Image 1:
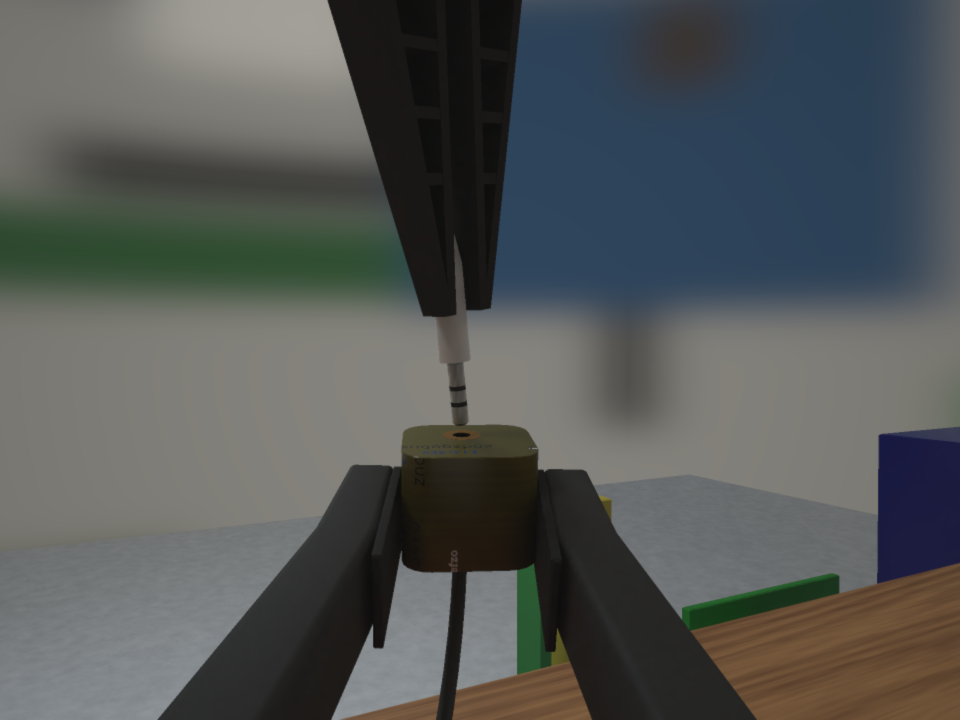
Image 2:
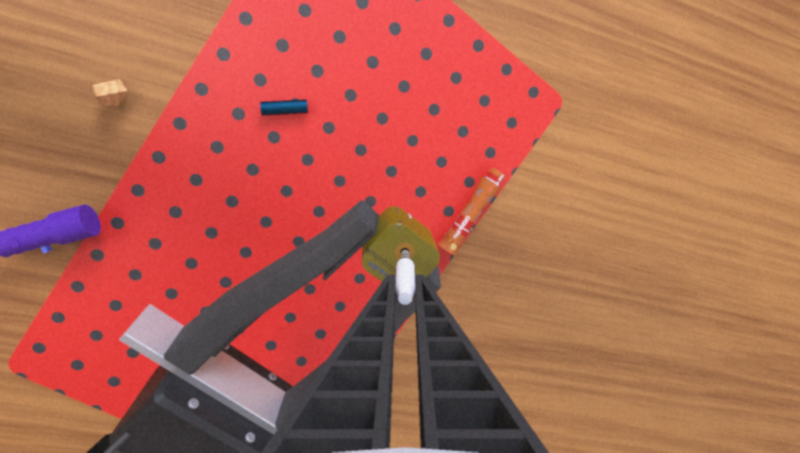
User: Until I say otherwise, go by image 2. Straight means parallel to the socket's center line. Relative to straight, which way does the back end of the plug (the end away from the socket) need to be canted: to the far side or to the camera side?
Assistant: Far side
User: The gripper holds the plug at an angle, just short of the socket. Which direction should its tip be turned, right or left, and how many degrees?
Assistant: Left, 4 degrees
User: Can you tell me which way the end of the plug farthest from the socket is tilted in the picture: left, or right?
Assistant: Left
